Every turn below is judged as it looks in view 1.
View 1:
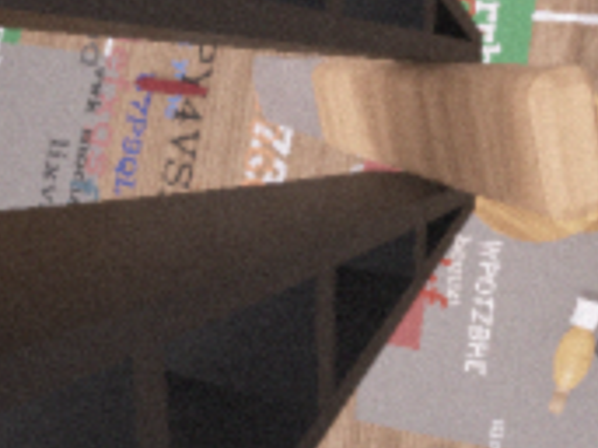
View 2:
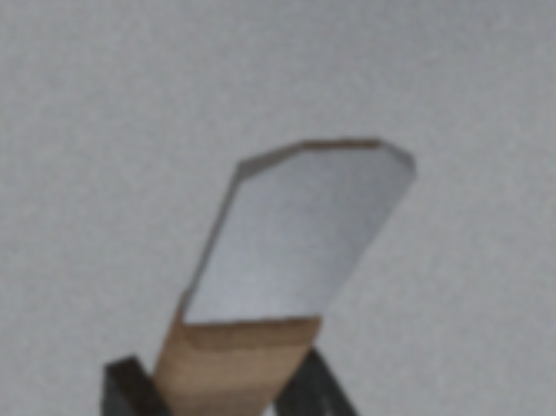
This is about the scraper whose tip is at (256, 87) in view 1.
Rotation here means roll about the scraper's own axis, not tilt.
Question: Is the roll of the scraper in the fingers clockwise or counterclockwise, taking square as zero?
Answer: Counterclockwise
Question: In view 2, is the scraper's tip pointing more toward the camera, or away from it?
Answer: Toward
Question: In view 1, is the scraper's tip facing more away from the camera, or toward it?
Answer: Away
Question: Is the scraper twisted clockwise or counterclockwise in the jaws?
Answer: Counterclockwise
